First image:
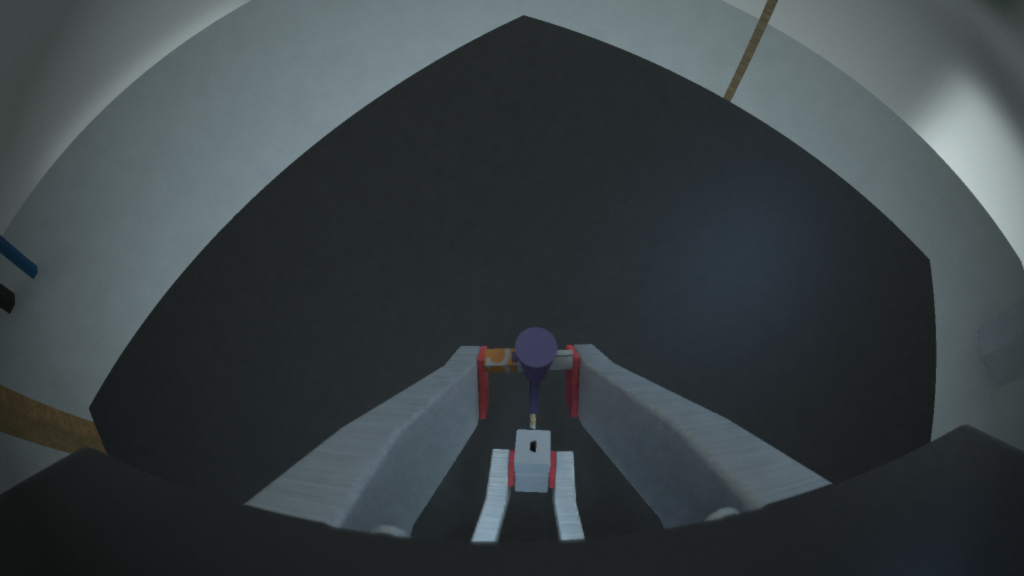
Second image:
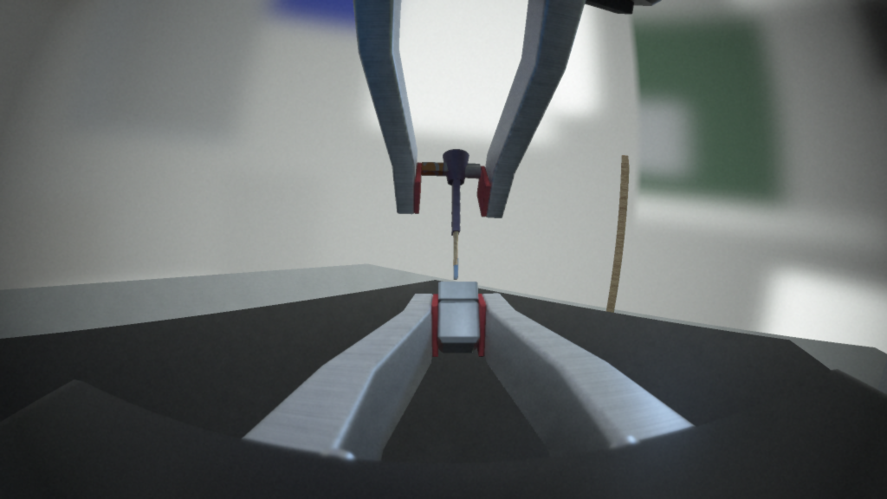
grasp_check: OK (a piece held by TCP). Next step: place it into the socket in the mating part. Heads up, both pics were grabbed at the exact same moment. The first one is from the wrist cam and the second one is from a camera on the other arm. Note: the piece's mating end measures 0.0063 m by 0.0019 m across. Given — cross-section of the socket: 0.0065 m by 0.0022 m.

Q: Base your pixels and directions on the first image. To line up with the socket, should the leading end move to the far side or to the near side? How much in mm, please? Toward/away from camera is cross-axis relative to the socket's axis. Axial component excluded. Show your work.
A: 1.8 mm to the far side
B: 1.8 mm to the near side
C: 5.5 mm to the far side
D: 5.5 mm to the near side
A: The first image: leading end at [532, 423], socket at [533, 446]
The second image: leading end at [455, 279], socket at [457, 292]
Let g be the gap along the axis, d the offset away from the first image's camera, and s the offset to the right in the first image
s ≈ -0.5 mm
In the first image it looks 9.8 mm out along the axis: 0.65 g + 0.76 d = 9.8
In the second image it looks 5.6 mm out along the axis: 0.91 g - 0.41 d - 0.02 s = 5.6
Solving: g = 8.6 mm, d = 5.5 mm
Answer: D

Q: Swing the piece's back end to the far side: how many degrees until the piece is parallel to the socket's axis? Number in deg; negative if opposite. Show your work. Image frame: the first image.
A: If it were straight, the piece would be seen about 44° from end-on
It's seen about 23° from end-on
Its back end leans 44 - 23 = 21° to the near side, so its leading end points to the far side
Answer: +21
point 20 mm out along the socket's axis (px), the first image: [534, 414]
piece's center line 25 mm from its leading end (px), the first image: [533, 398]
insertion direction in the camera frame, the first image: [0.01, 0.88, 0.47]
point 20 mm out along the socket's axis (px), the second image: [456, 250]
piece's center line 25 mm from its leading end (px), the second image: [455, 224]
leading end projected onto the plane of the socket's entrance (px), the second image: [455, 297]
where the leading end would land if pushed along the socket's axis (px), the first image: [532, 436]
